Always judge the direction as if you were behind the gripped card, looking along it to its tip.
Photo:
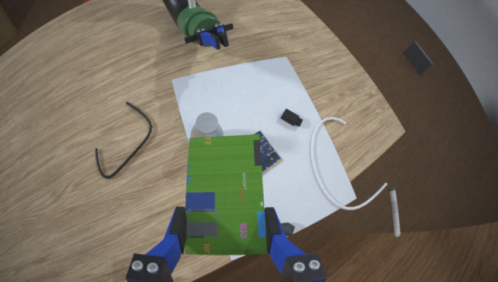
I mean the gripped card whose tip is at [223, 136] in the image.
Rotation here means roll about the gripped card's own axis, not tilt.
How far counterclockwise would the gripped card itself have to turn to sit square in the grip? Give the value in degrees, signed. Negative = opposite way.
-8
